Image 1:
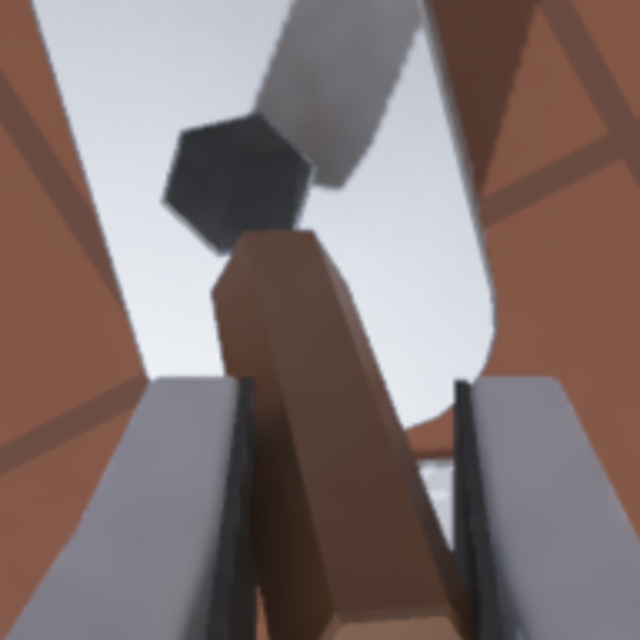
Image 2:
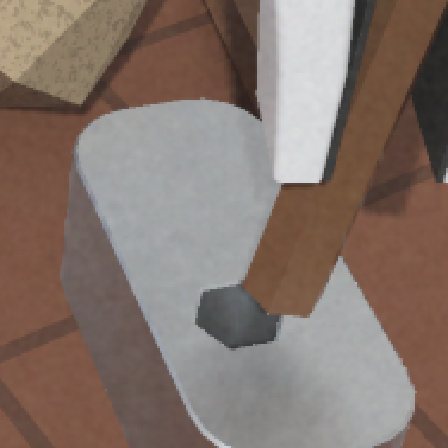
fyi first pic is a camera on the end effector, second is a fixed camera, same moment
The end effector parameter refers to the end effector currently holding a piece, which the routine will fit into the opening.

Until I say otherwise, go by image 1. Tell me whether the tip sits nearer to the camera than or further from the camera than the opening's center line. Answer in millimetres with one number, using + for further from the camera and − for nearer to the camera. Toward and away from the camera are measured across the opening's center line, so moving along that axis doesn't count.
4.0

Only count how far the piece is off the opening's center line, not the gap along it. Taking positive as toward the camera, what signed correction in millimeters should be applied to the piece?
+4.0 mm

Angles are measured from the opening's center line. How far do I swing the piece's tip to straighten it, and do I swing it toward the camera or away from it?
4.3°, toward the camera

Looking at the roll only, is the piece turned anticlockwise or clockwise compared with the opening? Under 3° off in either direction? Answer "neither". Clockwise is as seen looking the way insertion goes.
Clockwise

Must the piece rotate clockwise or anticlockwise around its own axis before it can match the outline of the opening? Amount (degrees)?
14.0° anticlockwise

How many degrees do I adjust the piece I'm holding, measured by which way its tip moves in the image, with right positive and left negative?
7.8°
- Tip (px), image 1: (278, 285)
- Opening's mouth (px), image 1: (238, 185)
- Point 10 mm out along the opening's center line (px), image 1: (229, 235)
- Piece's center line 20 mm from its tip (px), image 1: (311, 402)
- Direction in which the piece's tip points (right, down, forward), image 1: [-0.12, -0.21, 0.97]
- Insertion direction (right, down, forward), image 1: [0.02, -0.27, 0.96]
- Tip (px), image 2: (281, 292)
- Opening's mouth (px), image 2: (238, 313)
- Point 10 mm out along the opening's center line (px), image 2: (250, 260)
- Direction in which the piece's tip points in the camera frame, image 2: [-0.19, 0.70, 0.69]
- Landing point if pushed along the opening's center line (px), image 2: (270, 339)
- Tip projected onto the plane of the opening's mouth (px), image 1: (283, 238)

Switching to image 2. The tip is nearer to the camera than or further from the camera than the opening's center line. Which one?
Nearer

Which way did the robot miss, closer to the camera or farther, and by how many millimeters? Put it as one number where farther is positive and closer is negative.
-3.3 mm

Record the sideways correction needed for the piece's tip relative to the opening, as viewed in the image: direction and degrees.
Right, 7.1°
